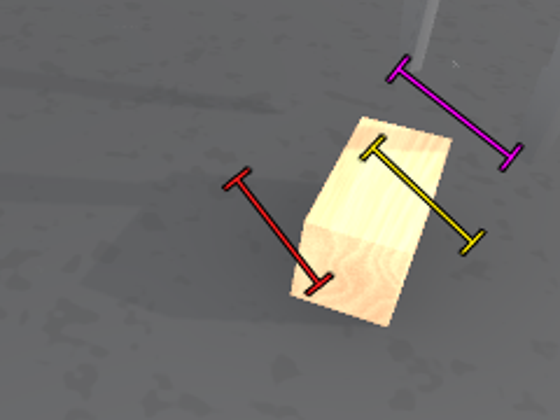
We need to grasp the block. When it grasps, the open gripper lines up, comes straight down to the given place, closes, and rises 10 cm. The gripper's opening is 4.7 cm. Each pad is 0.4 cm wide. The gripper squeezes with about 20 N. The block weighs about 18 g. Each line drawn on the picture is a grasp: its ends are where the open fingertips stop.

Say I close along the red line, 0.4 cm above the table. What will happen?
A finger hits the block on the way in.
